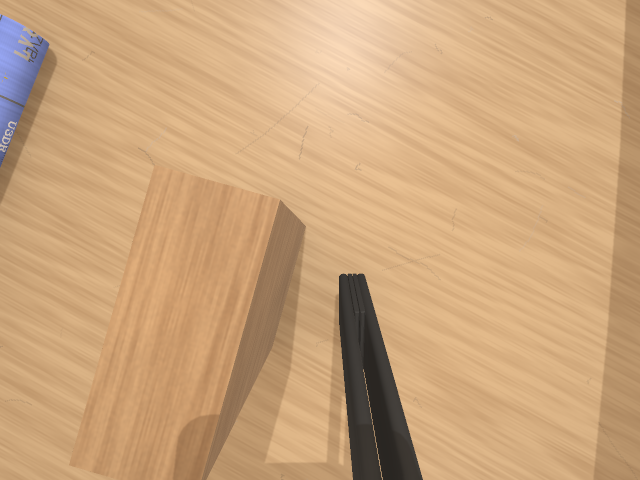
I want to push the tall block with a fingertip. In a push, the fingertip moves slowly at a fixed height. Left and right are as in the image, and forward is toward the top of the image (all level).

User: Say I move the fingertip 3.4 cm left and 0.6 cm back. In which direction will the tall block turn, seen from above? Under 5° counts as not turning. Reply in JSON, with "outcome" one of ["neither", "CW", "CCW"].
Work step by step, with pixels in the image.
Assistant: The push goes from (351, 299) to (260, 316).
In the image, it goes mostly left.
The center of mass is at (238, 294). Projected to the push's height, it's at (259, 281).
The push's line passes below the center of mass.
Pushing left, below the center of mass, turns it clockwise.
Answer: {"outcome": "CW"}
